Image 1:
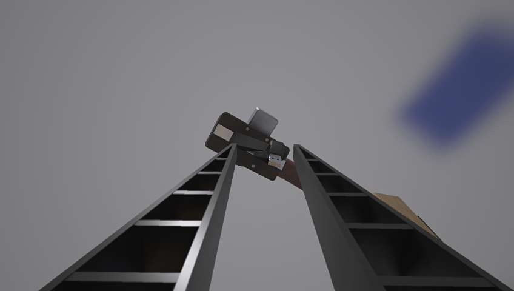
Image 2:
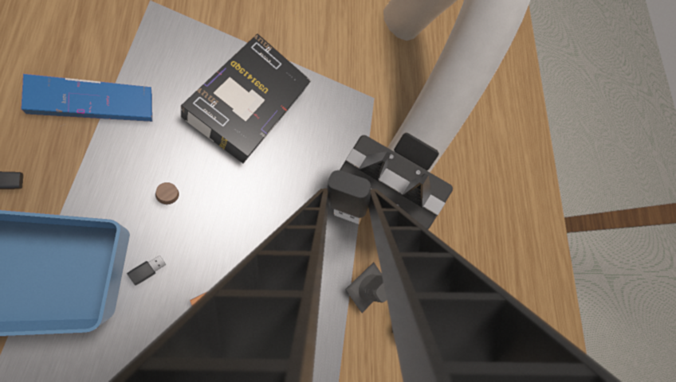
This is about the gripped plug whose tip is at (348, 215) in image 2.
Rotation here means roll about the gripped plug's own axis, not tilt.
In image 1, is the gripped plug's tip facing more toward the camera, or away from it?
toward

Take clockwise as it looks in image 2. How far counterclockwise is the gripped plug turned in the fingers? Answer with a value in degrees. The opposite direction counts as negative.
-21
